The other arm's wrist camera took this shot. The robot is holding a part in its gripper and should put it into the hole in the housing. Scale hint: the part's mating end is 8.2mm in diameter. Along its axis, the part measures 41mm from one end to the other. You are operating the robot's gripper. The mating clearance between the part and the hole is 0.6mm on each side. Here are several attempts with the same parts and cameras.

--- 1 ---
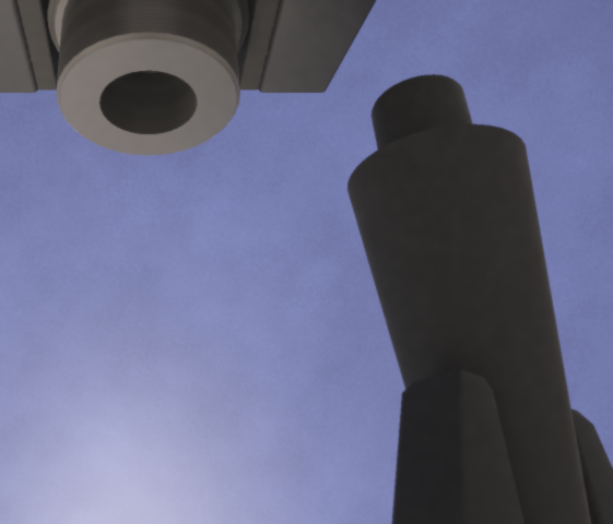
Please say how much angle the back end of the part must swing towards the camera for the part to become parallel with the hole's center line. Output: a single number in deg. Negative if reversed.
0.0

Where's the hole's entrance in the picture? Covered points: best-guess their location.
(148, 104)

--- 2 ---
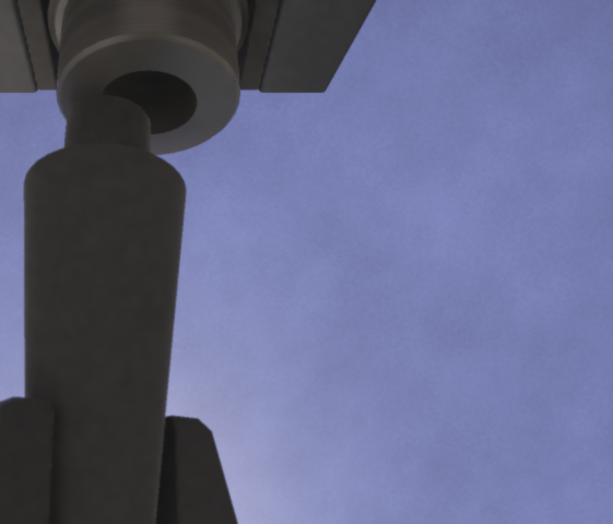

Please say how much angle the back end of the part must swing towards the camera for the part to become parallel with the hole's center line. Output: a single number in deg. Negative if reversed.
-2.0

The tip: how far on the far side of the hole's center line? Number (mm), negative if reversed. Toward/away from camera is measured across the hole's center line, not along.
+1.5

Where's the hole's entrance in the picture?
(148, 104)

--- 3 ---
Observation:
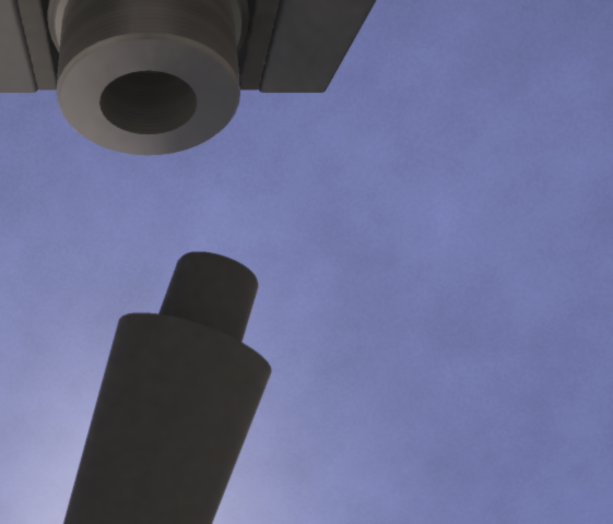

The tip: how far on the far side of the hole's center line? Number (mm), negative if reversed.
+8.2

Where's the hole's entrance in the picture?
(148, 104)

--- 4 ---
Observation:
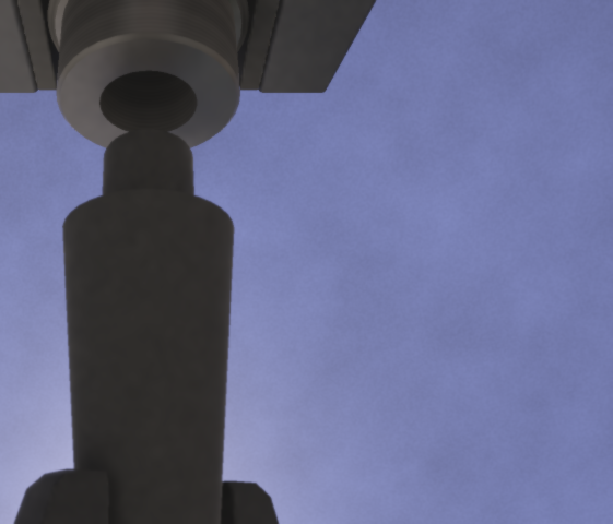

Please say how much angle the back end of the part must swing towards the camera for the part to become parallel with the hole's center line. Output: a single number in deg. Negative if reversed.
0.0

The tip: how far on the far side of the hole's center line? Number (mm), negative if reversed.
0.0

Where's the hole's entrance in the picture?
(148, 104)

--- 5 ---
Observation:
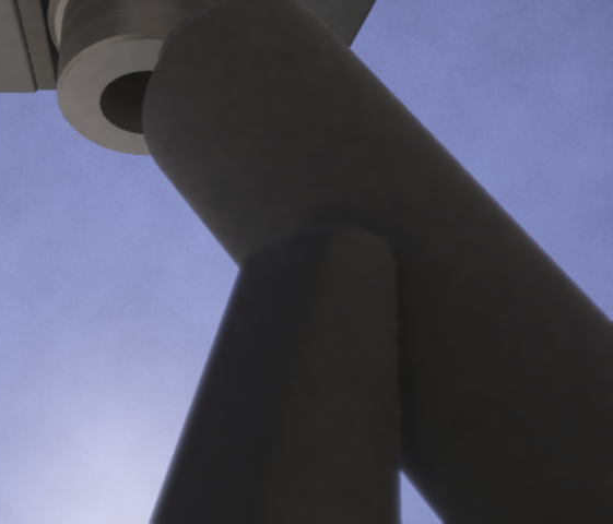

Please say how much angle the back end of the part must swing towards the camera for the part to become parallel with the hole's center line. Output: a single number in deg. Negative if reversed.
-23.8

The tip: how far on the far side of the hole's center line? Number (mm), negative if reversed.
-9.3

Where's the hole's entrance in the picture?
(148, 104)

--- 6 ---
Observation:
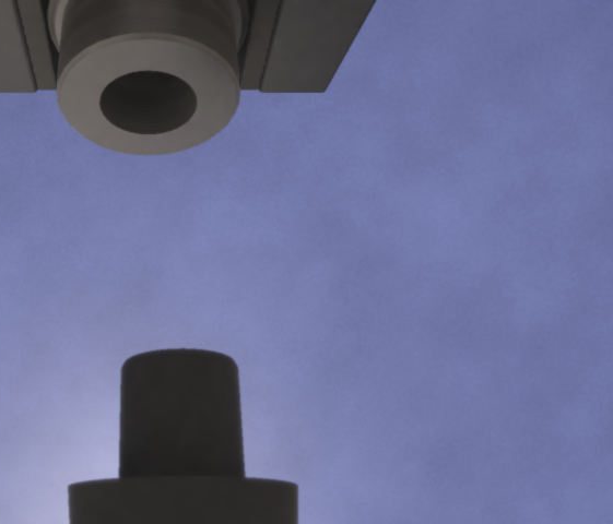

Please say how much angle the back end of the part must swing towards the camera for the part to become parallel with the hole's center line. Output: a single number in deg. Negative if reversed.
0.0

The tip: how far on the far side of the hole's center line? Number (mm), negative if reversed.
-4.6

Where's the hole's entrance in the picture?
(148, 104)

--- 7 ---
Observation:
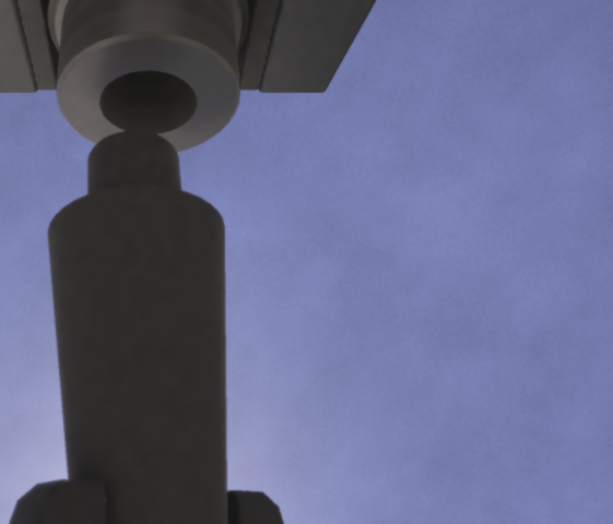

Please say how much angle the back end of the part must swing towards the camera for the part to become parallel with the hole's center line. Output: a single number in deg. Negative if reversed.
-3.6

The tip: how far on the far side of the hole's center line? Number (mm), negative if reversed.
-0.9

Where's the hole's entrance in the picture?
(148, 104)

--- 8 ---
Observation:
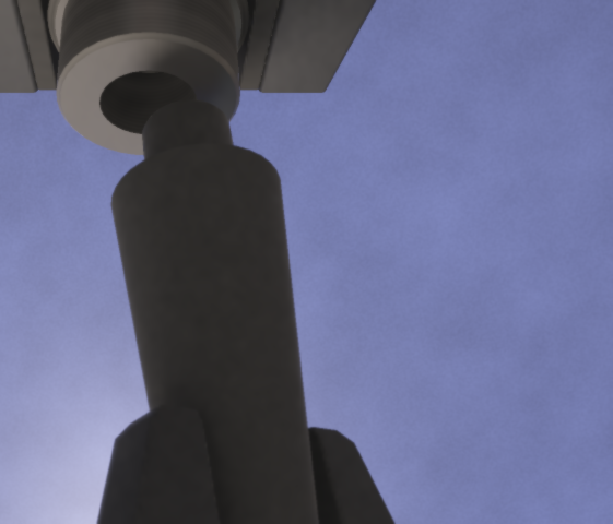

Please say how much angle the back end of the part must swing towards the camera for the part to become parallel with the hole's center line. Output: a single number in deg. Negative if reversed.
-5.4

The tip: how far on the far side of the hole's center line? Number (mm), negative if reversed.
-0.1

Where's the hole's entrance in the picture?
(148, 104)
